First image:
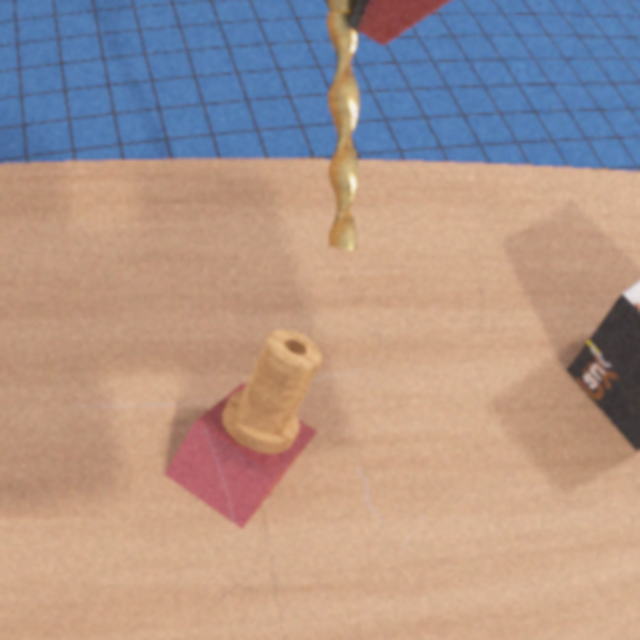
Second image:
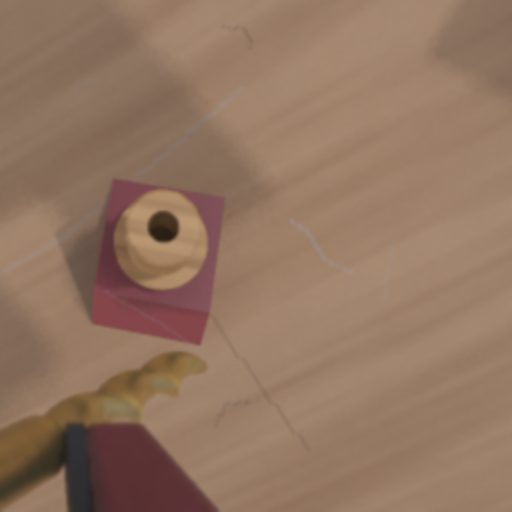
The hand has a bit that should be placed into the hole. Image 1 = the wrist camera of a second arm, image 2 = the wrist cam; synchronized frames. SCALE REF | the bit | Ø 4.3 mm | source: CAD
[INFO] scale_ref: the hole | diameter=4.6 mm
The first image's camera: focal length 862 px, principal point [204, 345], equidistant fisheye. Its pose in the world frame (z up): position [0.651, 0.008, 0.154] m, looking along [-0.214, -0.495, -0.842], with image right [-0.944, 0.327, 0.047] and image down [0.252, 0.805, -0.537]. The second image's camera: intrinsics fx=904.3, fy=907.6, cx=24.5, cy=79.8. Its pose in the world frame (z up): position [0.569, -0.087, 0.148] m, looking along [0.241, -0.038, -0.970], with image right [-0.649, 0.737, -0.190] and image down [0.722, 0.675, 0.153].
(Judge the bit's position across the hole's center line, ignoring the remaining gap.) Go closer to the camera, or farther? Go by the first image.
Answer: Farther.
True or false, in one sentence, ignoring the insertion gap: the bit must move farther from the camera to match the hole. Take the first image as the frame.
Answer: True, it must move farther from the camera.
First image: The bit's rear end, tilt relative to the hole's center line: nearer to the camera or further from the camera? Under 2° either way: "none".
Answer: Nearer
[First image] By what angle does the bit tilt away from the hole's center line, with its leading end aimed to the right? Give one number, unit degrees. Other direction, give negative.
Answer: +20
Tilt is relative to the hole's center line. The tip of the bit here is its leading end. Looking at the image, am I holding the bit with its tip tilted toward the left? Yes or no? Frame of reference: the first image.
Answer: No
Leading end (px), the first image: [342, 246]
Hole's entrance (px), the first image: [295, 347]
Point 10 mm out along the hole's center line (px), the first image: [316, 303]
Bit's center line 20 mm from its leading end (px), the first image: [343, 118]
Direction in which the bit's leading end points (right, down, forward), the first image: [0.07, 0.80, 0.59]
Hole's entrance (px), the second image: [163, 226]
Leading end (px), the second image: [187, 365]
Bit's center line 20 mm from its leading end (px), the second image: [119, 402]
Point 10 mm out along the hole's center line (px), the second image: [165, 216]
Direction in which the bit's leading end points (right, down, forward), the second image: [0.45, 0.12, 0.89]
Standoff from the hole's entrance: 31 mm
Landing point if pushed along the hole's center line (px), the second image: [175, 363]
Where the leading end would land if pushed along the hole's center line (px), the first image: [270, 400]
